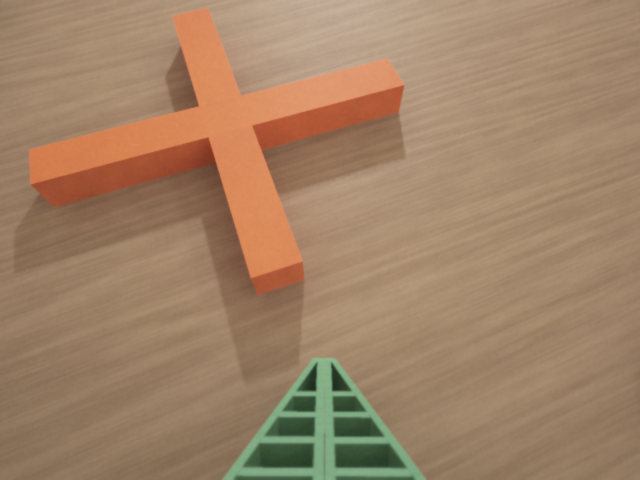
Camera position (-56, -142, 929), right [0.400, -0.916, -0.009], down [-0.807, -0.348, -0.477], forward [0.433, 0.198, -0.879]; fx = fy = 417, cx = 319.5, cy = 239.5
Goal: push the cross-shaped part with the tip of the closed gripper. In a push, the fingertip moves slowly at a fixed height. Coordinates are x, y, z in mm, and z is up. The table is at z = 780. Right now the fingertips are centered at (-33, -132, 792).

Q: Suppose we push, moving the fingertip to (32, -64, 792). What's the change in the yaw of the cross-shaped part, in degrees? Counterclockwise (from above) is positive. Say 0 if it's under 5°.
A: 0

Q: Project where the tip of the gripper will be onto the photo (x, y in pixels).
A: (237, 160)
